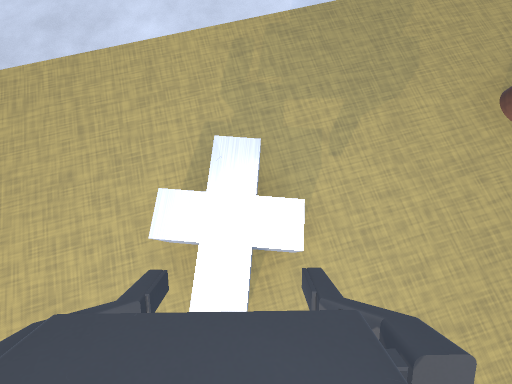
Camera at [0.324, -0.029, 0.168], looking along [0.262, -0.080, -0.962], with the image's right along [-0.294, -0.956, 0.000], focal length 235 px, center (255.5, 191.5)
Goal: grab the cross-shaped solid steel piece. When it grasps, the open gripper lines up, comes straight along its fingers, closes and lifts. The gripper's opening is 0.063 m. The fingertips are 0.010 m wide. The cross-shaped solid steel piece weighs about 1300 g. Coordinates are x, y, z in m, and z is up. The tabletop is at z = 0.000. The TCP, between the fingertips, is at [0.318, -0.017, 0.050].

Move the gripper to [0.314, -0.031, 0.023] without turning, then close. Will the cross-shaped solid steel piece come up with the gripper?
No.
